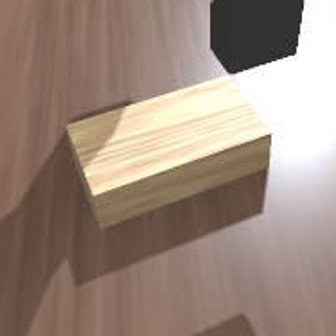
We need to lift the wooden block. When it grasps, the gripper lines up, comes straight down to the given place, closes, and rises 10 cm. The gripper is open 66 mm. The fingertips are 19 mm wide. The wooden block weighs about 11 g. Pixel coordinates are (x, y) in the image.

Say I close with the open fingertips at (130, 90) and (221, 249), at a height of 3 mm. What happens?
It's held firmly, and lifts cleanly.
